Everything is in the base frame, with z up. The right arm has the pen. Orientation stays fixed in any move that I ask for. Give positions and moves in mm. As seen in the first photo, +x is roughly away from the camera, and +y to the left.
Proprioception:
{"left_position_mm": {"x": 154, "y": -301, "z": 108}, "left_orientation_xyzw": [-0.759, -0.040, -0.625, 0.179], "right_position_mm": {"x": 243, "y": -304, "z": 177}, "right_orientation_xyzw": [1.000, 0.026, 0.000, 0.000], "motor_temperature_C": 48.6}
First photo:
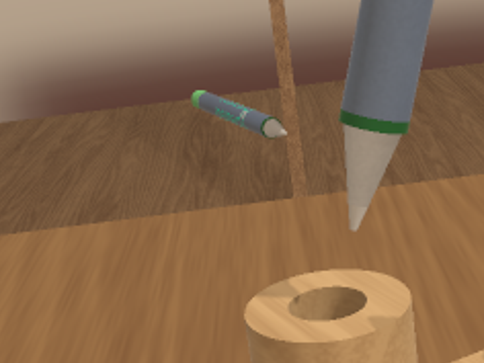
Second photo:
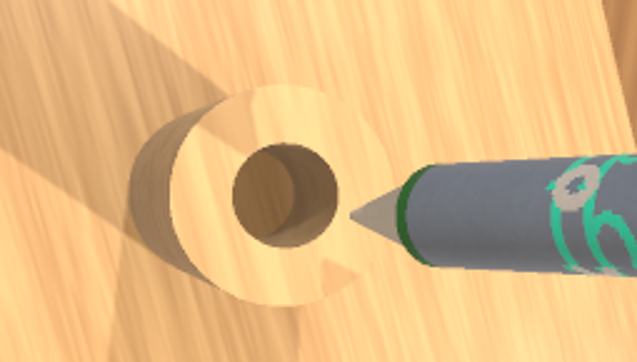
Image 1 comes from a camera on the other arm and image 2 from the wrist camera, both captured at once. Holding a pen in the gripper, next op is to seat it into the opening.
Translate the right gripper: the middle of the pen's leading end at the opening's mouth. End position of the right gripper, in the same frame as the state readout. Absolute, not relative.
{"x": 245, "y": -299, "z": 165}
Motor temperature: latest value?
48.6 C
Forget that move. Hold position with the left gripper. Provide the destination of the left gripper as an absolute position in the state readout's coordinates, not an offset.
{"x": 154, "y": -301, "z": 108}
